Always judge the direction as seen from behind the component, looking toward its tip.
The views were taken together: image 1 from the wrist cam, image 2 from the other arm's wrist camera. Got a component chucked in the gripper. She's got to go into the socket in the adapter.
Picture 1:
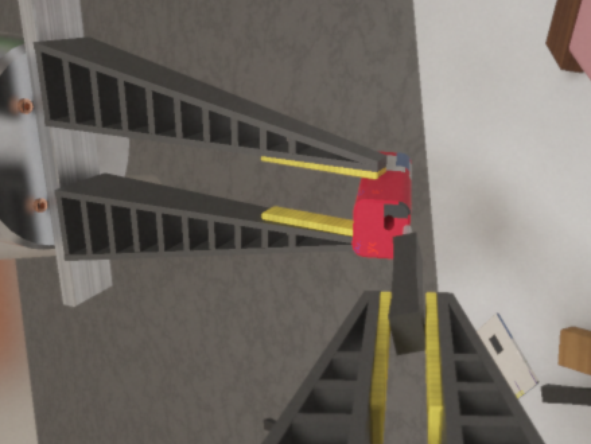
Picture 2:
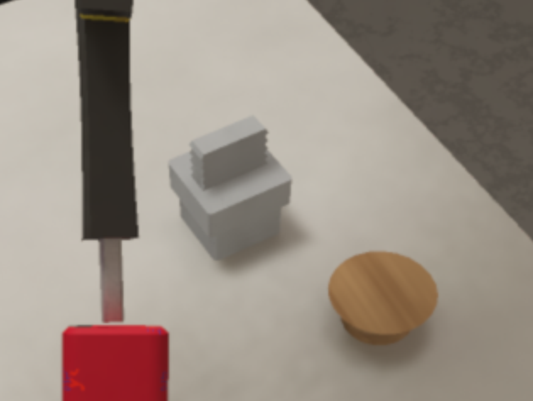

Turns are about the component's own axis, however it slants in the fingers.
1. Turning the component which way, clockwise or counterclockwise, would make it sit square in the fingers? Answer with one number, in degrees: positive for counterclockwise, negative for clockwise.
-13
